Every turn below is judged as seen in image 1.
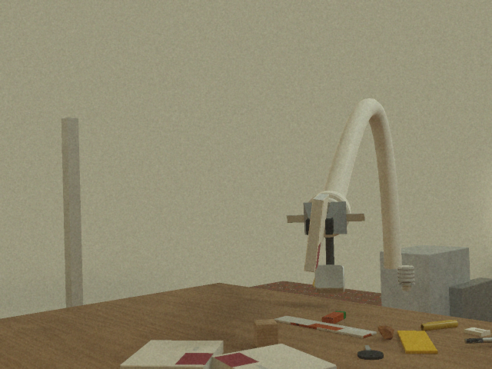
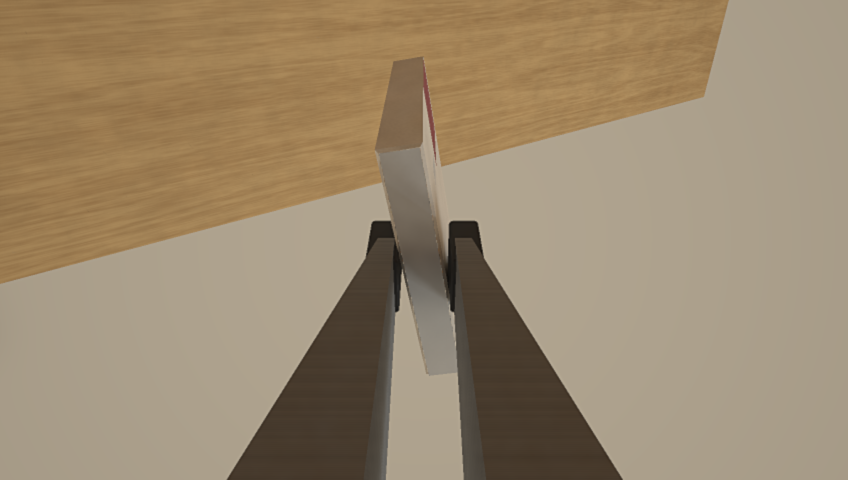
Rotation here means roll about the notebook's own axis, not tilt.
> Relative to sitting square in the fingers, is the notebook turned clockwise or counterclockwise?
Clockwise
